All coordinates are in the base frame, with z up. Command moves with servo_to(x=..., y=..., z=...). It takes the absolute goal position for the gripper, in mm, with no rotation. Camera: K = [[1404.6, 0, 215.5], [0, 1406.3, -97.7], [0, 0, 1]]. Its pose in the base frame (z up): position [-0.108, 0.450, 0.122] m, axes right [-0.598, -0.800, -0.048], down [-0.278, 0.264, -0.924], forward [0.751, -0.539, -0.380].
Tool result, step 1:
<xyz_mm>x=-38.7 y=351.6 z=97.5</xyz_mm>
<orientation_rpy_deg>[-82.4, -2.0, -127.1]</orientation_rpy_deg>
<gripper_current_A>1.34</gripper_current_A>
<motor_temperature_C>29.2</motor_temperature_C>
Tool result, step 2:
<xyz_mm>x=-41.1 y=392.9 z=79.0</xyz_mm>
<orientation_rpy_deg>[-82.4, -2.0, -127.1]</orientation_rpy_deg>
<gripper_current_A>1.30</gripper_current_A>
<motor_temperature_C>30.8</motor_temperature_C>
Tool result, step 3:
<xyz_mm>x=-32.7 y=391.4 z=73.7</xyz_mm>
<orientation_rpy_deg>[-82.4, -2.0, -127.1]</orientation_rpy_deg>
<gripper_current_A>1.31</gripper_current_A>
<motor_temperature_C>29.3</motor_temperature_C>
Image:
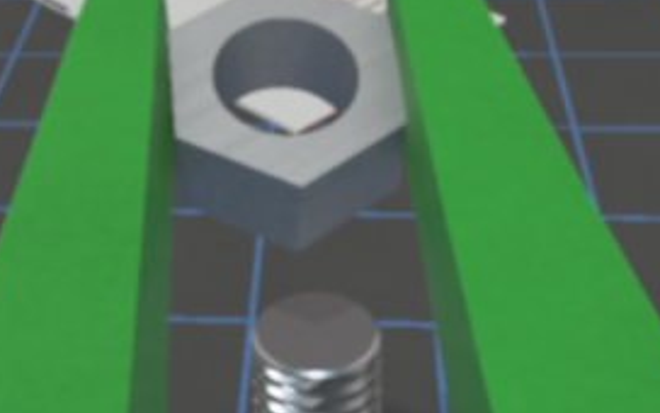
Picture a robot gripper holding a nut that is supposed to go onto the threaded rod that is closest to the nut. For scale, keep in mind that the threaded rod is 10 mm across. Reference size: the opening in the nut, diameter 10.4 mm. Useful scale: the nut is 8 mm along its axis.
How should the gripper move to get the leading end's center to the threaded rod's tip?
servo_to(x=-37.1, y=392.2, z=59.7)
